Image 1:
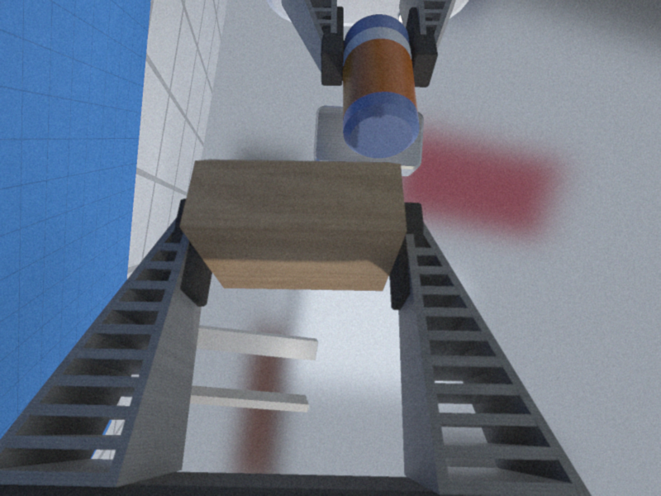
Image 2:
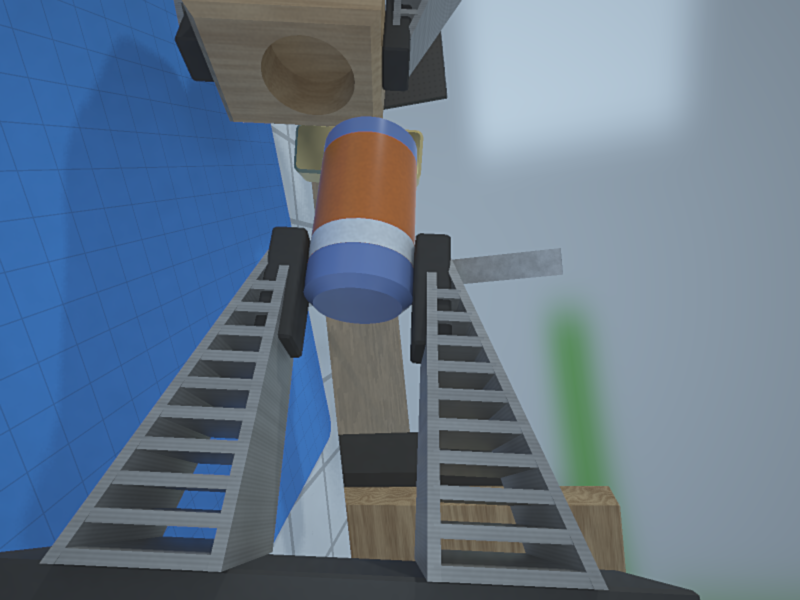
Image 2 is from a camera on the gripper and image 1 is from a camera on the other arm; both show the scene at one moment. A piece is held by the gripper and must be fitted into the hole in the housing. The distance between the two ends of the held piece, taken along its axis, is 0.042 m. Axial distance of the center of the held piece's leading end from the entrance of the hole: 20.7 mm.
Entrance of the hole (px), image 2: (308, 78)
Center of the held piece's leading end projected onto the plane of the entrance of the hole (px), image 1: (384, 199)
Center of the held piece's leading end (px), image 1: (381, 138)
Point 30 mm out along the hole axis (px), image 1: (320, 114)
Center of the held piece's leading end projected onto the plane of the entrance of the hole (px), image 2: (377, 84)
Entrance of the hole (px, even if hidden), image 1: (317, 199)
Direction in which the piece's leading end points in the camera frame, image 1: [-0.02, 0.89, -0.45]
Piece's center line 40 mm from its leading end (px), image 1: (375, 45)
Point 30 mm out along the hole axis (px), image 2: (291, 171)
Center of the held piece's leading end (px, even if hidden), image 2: (371, 145)
